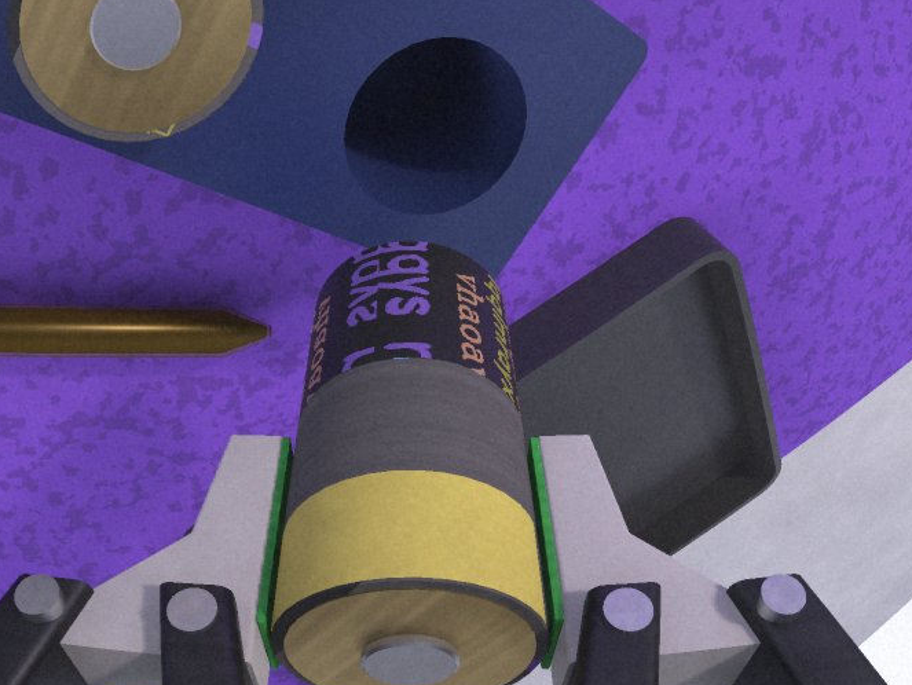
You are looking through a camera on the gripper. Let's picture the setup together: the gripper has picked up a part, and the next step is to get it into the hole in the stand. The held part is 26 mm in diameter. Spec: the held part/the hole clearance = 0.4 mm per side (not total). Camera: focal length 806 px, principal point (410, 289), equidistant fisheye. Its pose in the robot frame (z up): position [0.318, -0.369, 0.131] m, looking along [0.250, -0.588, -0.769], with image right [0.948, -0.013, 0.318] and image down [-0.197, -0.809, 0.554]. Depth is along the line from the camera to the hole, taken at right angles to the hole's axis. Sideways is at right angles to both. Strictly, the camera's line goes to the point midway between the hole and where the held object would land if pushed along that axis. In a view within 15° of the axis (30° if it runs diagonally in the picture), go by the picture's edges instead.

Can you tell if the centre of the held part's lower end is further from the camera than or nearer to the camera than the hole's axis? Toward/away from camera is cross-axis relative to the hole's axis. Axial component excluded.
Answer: Further

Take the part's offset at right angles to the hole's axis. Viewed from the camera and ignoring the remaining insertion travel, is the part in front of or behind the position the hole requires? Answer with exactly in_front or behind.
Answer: behind

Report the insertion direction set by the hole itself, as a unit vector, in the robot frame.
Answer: [0.00, 0.00, -1.00]

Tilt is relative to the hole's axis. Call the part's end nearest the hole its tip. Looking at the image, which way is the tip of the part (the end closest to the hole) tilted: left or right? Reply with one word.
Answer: right

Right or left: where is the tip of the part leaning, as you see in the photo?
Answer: right

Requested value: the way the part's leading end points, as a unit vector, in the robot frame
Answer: [0.32, 0.01, -0.95]

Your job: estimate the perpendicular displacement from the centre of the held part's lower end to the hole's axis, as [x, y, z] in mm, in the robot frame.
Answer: [8.8, 21.2, 0.0]

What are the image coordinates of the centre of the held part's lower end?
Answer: (410, 319)

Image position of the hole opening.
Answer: (438, 129)

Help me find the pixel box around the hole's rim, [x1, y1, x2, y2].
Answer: [345, 37, 526, 214]

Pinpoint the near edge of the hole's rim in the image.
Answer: (392, 54)

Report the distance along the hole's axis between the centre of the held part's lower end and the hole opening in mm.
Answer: 12.8 mm

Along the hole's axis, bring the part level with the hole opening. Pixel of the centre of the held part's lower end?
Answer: (382, 269)

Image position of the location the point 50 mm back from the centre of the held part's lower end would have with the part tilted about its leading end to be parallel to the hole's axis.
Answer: (577, 623)

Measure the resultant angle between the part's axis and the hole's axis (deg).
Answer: 18.6°
